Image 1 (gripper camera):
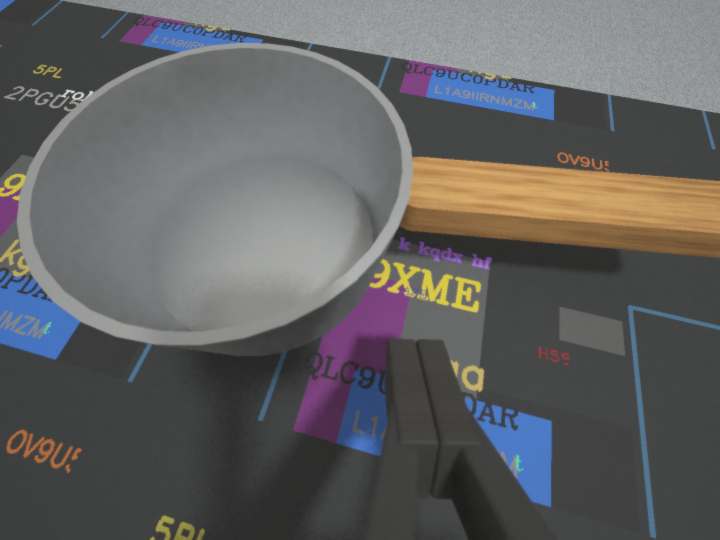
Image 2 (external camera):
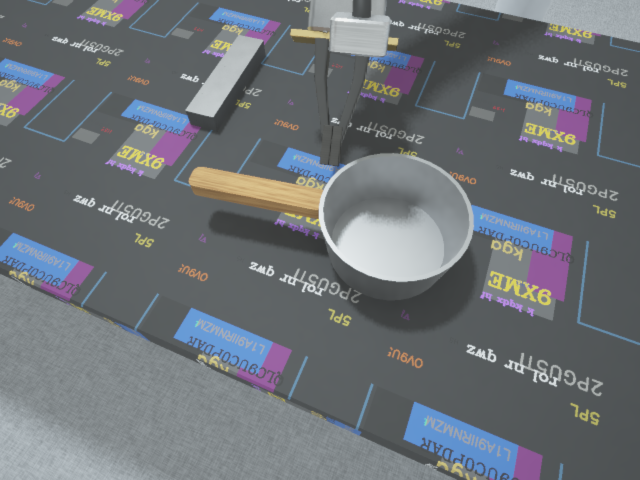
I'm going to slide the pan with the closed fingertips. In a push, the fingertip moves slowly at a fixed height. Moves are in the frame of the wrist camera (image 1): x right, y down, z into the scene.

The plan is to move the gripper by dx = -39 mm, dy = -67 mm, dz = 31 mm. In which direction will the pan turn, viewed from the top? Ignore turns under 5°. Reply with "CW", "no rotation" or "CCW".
CCW

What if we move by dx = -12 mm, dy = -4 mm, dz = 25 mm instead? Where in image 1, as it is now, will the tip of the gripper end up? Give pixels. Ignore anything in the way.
(373, 335)

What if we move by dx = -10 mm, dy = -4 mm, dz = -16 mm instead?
(386, 364)

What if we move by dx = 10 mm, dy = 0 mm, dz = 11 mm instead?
(436, 354)

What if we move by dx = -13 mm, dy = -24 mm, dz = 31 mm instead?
(370, 286)

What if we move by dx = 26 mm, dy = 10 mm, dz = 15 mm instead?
(475, 379)
